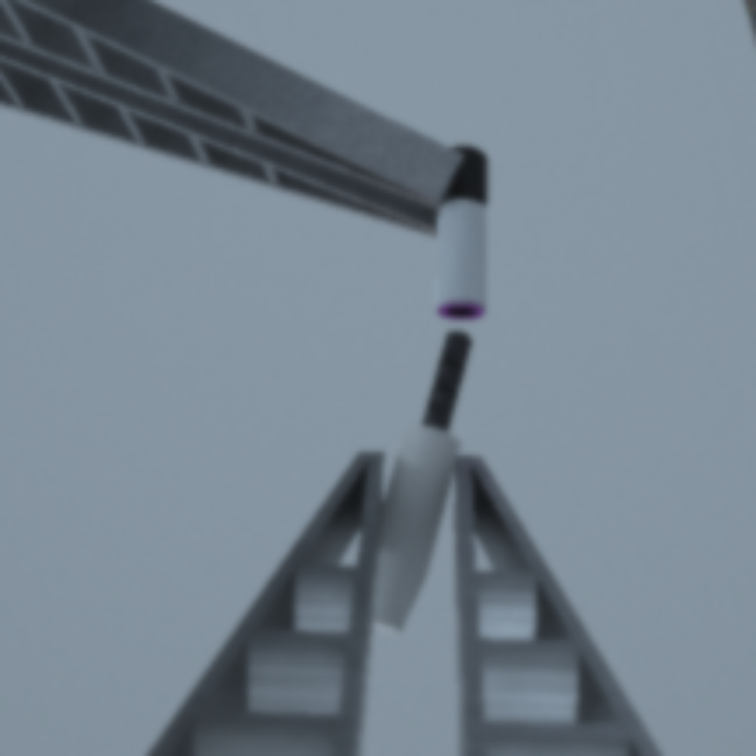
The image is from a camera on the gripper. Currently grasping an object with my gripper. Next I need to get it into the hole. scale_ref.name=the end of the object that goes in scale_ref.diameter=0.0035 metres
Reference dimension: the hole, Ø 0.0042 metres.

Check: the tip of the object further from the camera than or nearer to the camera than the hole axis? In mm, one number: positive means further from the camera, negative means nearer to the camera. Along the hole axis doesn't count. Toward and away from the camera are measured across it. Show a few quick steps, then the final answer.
Tip at [460, 334], hole at [461, 311]
Gap along the axis ≈ 5.4 mm
Pushed straight in, it lands at [461, 295]
Its miss has a component of 16.5 px nearer to the camera
Scale that way ≈ 2.9 px/mm
Offset = 16.5 / 2.9 = 5.7 mm
Answer: -5.7
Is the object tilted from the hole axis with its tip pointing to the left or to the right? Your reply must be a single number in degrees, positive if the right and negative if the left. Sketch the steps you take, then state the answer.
Tip at [460, 334]
30 mm back along its center line: [398, 564]
If it were straight, that would be at [456, 574]
The difference has a component of 58.1 px to the left
At about 8.47 px/mm, that's 58.1 / 8.47 = 6.9 mm
Its tail end leans asin(6.9 / 30) = 13° that way, so its tip points to the right
Answer: +13
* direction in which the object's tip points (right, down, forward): [0.26, -0.83, 0.48]
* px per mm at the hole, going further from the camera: 2.8
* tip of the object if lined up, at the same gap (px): [460, 350]
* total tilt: 13 degrees
